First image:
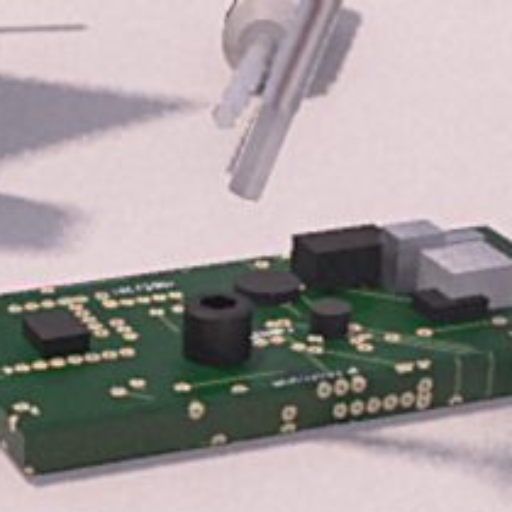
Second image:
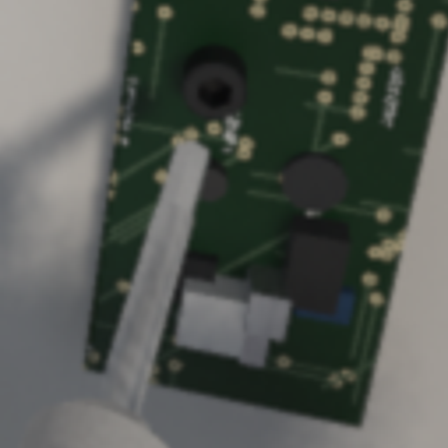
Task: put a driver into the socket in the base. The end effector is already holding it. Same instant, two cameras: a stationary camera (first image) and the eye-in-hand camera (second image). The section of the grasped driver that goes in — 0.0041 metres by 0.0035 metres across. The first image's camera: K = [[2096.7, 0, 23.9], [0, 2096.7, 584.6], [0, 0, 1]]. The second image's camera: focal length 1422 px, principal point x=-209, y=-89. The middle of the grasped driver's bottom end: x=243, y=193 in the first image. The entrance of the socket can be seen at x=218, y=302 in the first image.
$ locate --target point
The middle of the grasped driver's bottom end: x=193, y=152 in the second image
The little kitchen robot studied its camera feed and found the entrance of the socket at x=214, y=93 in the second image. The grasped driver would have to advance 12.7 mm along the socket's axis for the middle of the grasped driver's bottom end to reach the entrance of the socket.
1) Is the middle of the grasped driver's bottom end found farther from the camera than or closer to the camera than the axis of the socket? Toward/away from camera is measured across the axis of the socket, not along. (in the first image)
closer
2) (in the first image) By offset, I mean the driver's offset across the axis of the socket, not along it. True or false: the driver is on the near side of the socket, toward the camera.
True
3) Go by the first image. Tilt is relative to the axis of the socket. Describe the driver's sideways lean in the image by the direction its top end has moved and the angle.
Right, 19.3°
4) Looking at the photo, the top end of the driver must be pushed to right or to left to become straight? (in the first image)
left
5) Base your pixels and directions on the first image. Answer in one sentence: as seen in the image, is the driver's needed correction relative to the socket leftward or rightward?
Its needed correction is leftward.
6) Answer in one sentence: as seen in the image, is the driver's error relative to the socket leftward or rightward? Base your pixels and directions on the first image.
Its error is rightward.
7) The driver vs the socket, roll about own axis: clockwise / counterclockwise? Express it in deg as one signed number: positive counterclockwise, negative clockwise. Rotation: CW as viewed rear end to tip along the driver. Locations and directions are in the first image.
+2.7
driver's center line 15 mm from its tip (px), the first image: x=298, y=58
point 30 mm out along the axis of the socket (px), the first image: x=228, y=22
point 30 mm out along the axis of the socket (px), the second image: x=212, y=226
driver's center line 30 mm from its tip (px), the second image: x=129, y=365
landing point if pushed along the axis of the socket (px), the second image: x=195, y=101
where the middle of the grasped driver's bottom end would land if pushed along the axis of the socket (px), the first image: x=238, y=307
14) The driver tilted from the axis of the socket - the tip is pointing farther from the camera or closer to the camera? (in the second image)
closer
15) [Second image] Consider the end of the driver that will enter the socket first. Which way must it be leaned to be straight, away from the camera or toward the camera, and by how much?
Away from the camera, 16.5°
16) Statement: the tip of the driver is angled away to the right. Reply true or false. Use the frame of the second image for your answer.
true
